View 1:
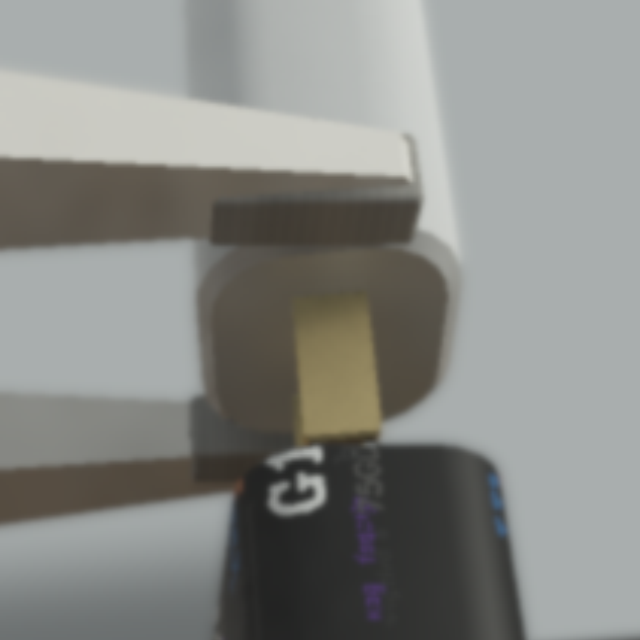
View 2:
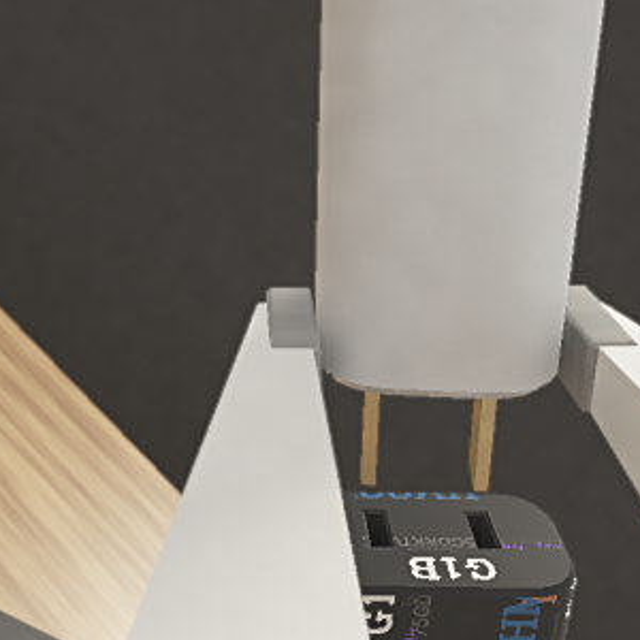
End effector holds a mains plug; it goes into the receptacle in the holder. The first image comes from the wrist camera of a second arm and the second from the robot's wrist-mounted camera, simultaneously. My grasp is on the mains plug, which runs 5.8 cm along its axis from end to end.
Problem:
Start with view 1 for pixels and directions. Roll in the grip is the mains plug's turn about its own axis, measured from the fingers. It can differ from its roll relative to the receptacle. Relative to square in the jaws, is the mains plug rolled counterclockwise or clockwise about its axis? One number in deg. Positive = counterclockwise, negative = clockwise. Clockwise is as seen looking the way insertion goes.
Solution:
-7
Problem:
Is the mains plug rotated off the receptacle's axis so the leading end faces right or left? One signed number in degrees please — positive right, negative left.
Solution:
0
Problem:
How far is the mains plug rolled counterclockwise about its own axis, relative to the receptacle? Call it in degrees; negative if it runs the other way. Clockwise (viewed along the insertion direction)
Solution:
-7
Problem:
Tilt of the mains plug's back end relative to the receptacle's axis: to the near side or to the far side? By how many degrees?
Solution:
2° to the far side
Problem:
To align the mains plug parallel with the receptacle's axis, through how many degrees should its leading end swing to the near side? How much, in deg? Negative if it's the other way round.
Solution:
-2
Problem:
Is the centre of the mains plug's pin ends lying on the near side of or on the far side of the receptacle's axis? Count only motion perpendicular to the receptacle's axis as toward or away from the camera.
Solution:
Far side
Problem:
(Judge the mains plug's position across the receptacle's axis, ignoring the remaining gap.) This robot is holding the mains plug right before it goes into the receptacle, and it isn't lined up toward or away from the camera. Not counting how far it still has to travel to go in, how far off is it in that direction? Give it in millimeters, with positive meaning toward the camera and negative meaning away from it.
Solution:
-1.5 mm
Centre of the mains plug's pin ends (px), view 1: [340, 489]
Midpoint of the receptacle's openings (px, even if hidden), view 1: [364, 557]
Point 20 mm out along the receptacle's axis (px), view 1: [343, 364]
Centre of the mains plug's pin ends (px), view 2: [422, 476]
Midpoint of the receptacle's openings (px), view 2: [429, 528]
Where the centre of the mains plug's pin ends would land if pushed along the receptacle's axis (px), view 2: [416, 533]
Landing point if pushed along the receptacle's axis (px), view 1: [348, 568]
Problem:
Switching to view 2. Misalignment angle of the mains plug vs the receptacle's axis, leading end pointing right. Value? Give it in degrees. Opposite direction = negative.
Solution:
2
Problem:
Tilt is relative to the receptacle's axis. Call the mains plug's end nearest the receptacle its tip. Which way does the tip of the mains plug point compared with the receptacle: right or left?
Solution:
Right
